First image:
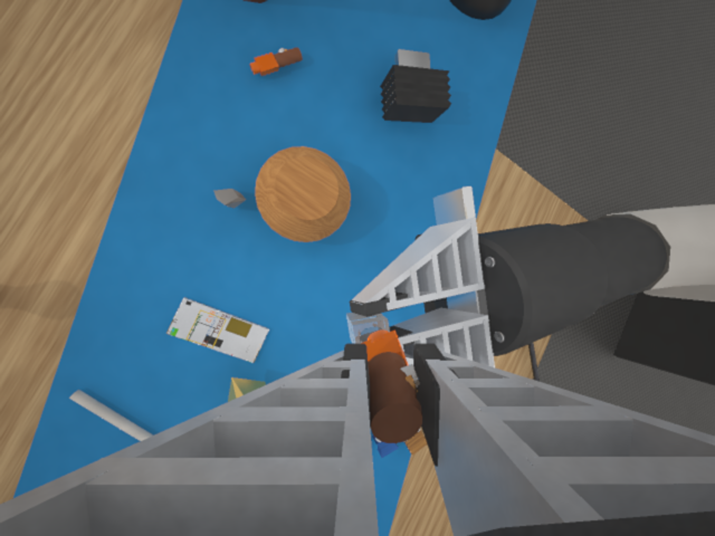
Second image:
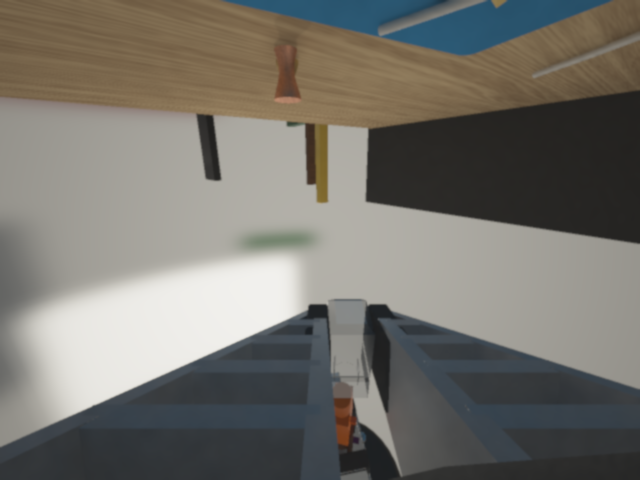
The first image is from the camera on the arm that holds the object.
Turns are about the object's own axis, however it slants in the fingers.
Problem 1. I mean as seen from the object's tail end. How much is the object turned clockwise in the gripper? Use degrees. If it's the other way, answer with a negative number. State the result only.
-21.6
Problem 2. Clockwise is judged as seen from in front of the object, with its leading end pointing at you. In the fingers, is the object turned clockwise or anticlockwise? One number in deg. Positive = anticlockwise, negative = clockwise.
-21.6
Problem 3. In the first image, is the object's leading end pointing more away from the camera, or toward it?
away
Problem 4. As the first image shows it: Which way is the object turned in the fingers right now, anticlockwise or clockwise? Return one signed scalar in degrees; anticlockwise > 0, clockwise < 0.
21.6
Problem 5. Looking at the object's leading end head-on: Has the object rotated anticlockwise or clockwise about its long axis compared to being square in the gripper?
clockwise
